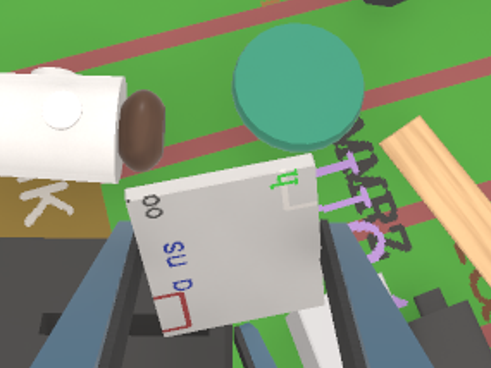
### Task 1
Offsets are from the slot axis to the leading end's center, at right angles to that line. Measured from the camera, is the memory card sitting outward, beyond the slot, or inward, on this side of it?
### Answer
Inward

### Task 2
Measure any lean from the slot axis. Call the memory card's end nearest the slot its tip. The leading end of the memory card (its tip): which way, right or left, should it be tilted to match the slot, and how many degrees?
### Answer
Left, 6°

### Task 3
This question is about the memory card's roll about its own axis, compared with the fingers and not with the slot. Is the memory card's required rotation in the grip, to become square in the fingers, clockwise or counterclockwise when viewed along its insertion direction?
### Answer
Clockwise

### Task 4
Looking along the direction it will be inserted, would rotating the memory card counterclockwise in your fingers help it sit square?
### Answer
No

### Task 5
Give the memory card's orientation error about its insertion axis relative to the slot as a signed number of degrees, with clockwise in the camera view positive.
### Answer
-9°

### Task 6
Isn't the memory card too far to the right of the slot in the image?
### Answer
Yes

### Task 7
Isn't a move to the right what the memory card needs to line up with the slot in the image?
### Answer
No

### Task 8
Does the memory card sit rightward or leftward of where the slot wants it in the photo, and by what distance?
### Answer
Rightward, 18 mm
